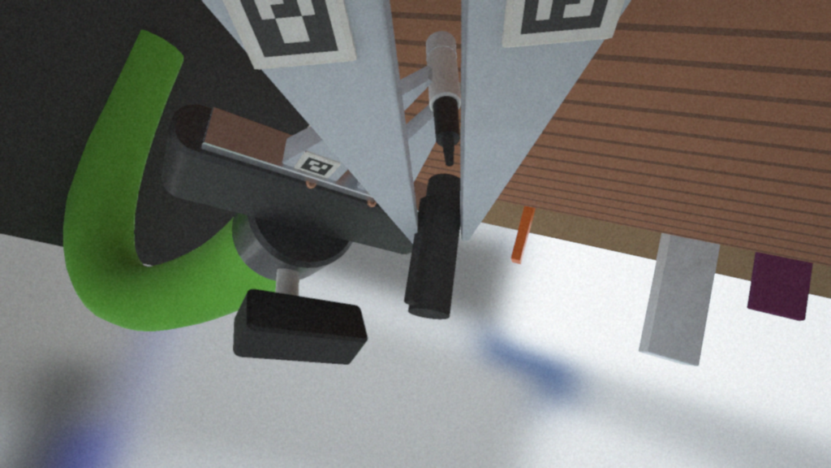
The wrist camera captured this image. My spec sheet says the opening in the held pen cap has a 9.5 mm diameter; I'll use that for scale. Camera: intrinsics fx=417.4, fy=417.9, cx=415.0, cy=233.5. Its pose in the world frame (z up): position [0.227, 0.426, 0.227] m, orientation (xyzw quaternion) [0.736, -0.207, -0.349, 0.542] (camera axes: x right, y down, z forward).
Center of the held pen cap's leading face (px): [446, 182]
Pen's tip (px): [449, 163]
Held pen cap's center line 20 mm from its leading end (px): [438, 241]
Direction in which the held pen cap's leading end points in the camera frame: [0.15, -0.91, 0.38]
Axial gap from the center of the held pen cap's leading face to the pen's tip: 7.4 mm
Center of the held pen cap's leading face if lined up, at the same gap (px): [451, 183]
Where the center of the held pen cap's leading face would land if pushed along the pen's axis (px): [445, 163]

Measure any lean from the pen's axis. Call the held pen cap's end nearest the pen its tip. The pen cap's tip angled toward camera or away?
toward

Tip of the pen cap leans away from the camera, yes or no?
No

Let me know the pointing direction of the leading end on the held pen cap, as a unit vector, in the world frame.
[-0.25, -0.05, -0.97]

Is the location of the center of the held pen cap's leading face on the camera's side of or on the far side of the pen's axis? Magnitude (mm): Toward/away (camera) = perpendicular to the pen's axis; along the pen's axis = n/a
0.4 mm to the camera's side

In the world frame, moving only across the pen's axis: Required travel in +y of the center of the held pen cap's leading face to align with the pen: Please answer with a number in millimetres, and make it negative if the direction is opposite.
-1.1

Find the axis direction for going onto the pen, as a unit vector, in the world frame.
[-0.42, 0.00, -0.91]

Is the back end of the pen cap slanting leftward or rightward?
It slants leftward.

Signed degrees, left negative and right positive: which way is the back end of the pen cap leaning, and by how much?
-10°

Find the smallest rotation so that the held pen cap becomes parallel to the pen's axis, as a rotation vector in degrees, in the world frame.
[3, 11, -1]
